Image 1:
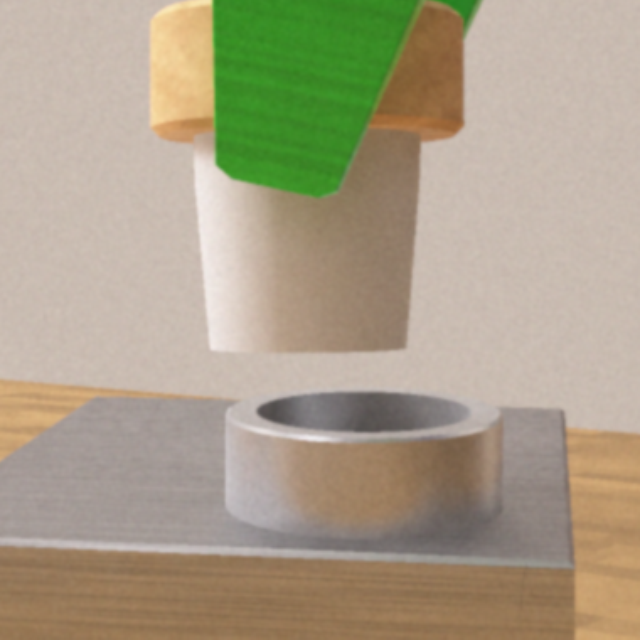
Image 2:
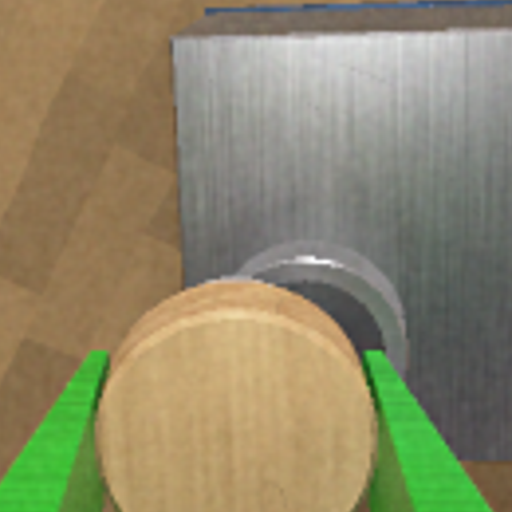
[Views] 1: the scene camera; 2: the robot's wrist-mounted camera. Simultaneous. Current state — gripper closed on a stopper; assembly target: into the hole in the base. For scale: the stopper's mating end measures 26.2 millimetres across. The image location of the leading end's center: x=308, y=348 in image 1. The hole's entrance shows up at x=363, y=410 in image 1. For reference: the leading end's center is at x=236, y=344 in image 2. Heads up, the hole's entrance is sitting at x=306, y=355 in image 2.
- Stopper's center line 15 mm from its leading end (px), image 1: x=307, y=219
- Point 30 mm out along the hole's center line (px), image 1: x=364, y=166
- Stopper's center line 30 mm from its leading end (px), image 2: x=236, y=419
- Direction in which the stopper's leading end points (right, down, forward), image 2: [0.00, -0.24, 0.97]
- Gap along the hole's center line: 9.2 mm
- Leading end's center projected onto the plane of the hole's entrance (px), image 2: x=242, y=325
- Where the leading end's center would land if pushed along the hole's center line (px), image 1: x=308, y=426
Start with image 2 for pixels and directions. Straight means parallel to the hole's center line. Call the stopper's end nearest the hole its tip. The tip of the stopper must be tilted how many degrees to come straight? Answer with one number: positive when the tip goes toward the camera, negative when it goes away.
+2°
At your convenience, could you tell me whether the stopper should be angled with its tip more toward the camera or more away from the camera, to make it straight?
Toward
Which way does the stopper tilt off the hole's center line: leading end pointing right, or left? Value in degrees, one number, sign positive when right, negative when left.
-6
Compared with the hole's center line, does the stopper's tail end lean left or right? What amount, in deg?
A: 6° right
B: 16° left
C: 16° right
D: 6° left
A
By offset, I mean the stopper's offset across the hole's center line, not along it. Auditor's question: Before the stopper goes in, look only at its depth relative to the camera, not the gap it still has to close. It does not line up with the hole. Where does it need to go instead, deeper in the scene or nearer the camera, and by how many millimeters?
Deeper in the scene, 2.9 mm
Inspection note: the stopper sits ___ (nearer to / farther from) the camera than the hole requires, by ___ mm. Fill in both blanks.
Nearer to, 2.9 mm
